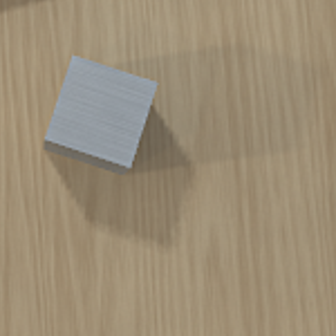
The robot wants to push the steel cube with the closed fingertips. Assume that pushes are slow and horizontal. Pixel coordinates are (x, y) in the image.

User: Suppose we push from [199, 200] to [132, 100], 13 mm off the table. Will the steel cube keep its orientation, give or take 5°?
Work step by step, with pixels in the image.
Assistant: In the image, it goes mostly up.
The center of mass is at [98, 117].
The push's line passes right of the center of mass.
Pushing up, right of the center of mass, turns it counterclockwise.
Answer: No
